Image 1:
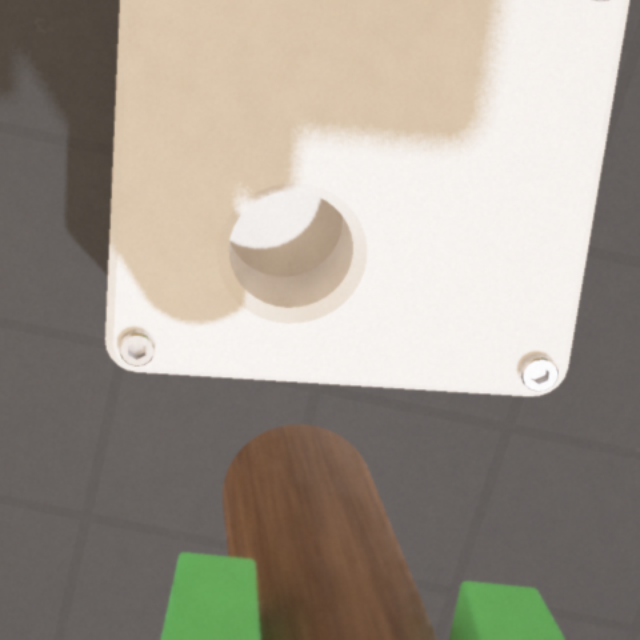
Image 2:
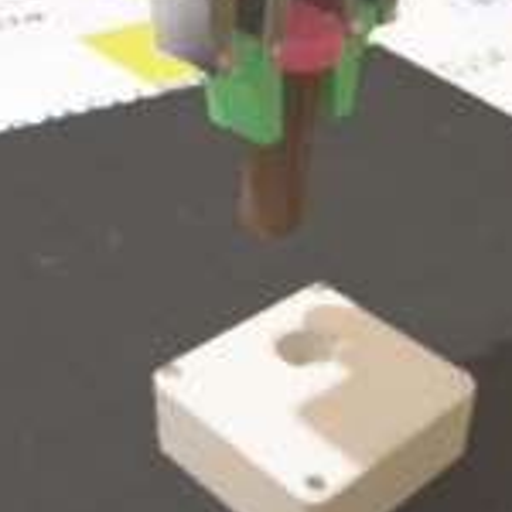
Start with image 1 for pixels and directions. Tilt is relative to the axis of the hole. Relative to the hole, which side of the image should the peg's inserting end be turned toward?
Right

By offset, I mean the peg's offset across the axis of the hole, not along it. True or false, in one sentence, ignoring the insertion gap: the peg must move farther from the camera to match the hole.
False, it must not move farther from the camera.

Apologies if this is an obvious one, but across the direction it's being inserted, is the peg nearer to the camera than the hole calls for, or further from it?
further

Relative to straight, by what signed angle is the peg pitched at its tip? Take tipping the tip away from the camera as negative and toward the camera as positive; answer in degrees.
-6°

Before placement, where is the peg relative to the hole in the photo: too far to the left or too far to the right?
It's too far to the left.
